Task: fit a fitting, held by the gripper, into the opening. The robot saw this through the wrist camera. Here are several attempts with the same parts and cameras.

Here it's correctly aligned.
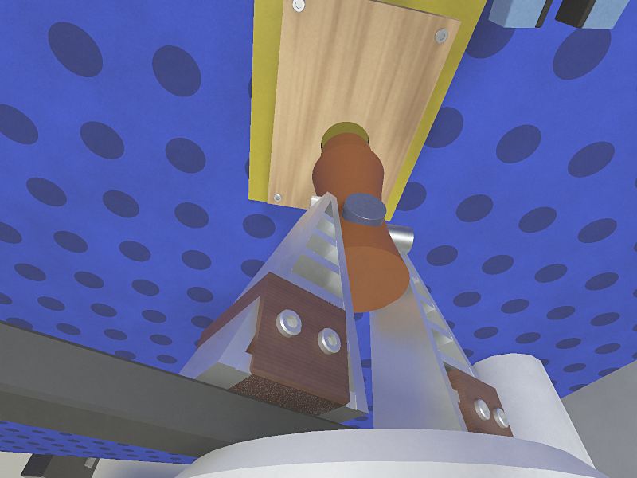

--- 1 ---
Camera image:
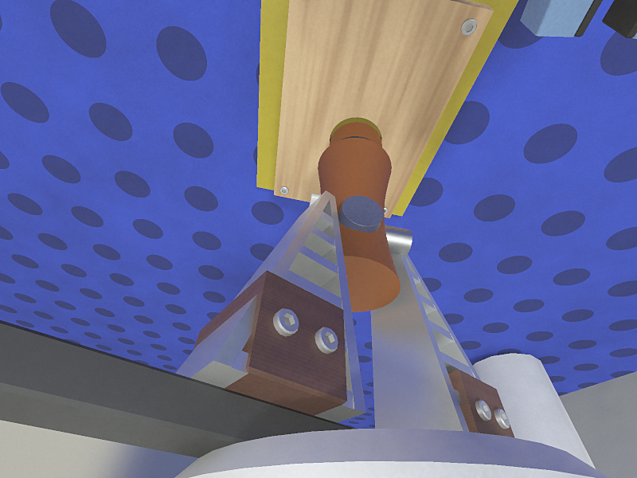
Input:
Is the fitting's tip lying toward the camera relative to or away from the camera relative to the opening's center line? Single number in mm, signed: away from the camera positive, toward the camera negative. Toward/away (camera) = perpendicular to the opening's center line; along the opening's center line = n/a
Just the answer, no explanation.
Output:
-0.1
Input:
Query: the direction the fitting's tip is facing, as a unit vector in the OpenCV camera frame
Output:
[0.11, -0.75, 0.65]

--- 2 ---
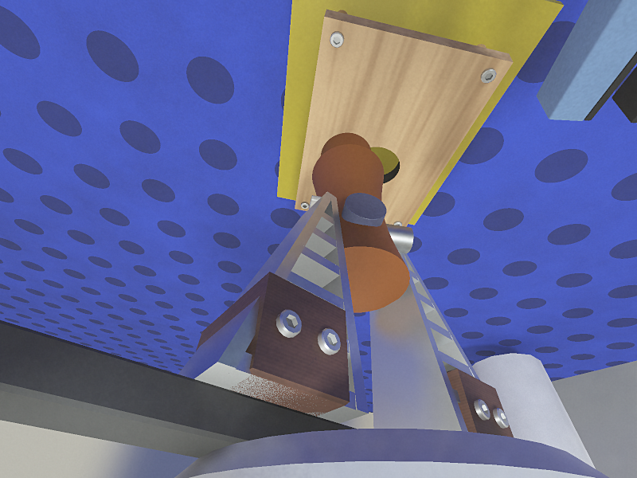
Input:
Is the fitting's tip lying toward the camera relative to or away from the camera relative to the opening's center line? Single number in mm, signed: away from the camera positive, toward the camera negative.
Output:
-8.0
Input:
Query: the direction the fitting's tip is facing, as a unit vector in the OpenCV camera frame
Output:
[0.02, -0.69, 0.73]

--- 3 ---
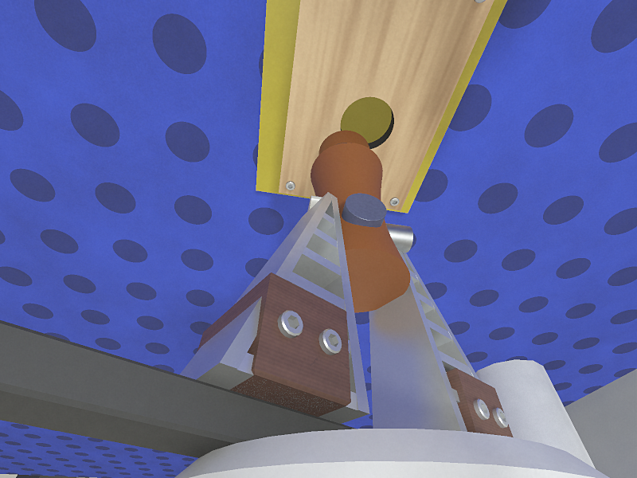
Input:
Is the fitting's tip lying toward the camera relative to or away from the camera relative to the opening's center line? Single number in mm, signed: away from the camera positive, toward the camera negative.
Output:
9.0
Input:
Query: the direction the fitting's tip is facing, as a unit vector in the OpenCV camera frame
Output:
[0.01, -0.70, 0.71]

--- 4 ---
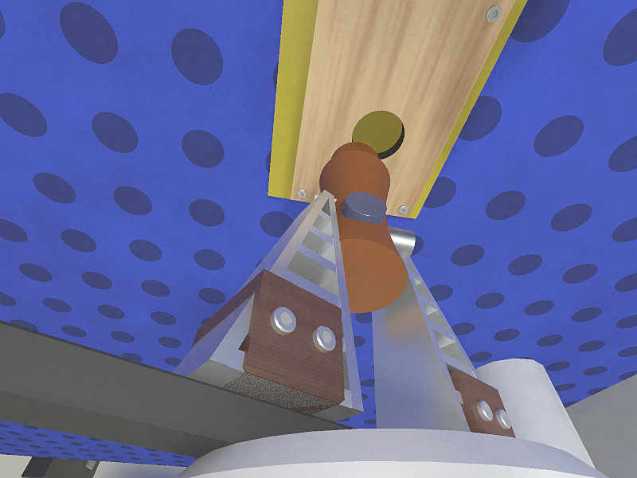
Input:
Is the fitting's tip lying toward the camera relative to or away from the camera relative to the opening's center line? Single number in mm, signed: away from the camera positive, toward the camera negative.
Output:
9.3
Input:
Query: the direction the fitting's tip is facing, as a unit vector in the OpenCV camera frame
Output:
[0.09, -0.62, 0.78]

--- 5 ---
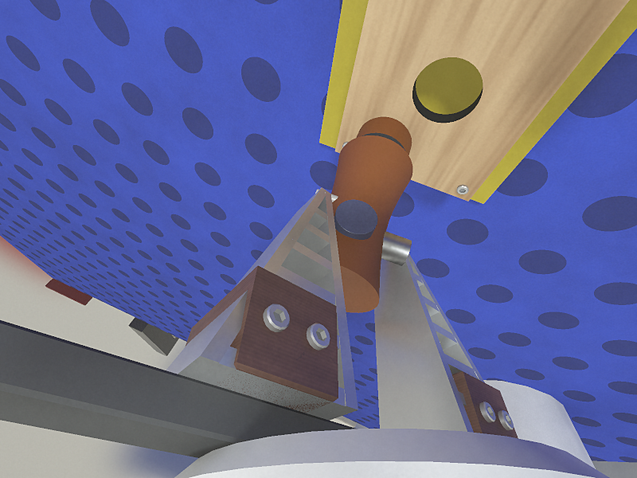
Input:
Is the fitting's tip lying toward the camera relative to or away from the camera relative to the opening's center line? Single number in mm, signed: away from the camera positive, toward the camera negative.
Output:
25.6
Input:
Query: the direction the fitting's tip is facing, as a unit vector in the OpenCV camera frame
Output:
[0.34, -0.77, 0.54]

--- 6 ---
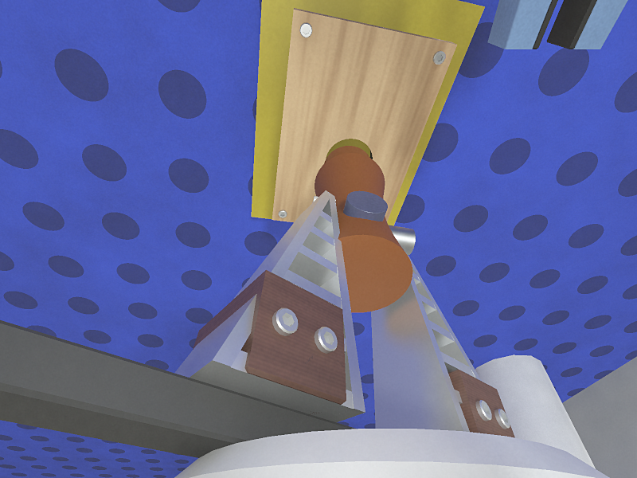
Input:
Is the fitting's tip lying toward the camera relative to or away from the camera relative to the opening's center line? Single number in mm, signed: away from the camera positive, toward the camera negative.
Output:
-1.4
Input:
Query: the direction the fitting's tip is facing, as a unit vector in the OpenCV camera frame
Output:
[0.03, -0.59, 0.80]

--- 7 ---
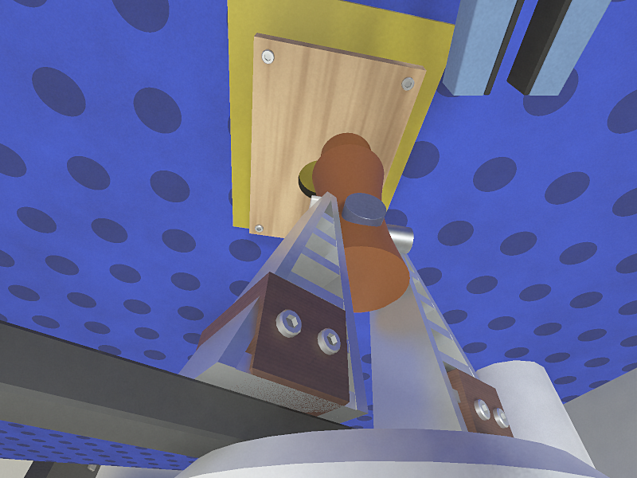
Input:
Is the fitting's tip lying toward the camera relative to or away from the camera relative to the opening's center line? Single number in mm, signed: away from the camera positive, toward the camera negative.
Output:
-14.0
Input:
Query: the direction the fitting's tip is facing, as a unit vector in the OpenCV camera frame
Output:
[0.02, -0.69, 0.73]
